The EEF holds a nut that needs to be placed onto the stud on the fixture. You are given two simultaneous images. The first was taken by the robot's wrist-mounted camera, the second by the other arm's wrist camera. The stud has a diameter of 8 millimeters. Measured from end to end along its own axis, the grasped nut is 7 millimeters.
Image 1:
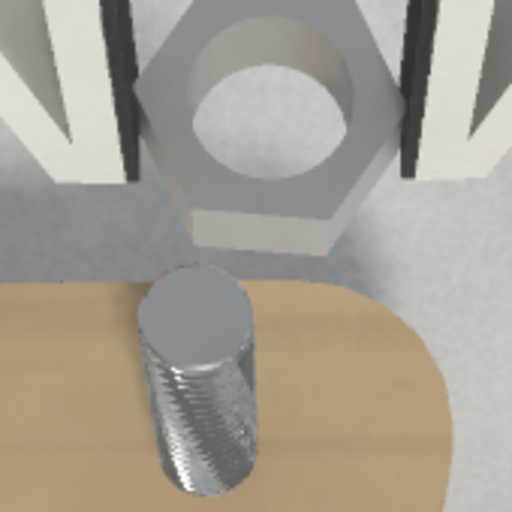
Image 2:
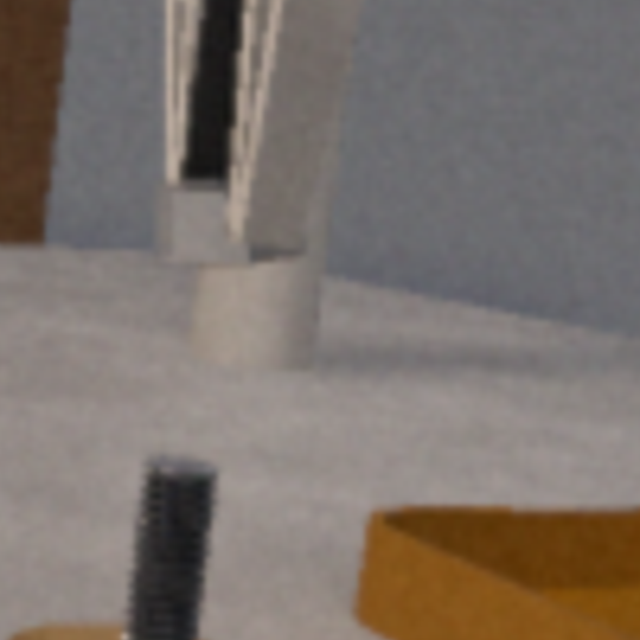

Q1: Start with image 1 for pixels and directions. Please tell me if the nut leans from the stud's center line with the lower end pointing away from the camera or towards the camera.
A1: Away
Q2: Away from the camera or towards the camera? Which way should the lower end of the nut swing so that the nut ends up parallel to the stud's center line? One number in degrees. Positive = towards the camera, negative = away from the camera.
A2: 9
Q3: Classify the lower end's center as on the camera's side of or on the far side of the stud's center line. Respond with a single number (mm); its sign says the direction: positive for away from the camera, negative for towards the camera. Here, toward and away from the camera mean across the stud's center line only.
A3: 0.5
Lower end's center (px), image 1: (268, 142)
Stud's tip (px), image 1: (195, 315)
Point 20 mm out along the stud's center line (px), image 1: (181, 169)
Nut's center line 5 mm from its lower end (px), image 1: (270, 109)
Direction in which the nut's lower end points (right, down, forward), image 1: [-0.01, 0.07, 1.00]
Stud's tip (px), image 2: (181, 463)
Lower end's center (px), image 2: (231, 255)
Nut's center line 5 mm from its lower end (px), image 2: (229, 203)
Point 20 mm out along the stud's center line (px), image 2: (206, 266)
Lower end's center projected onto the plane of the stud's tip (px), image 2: (203, 475)
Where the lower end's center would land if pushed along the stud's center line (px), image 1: (270, 305)
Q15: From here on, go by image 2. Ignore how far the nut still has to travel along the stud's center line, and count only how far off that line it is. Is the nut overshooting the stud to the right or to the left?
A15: right
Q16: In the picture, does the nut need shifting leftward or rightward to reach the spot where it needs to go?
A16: It needs shifting leftward.
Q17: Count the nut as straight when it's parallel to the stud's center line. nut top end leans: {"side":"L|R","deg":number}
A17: {"side":"L","deg":8}
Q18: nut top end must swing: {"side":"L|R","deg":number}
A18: {"side":"R","deg":8}
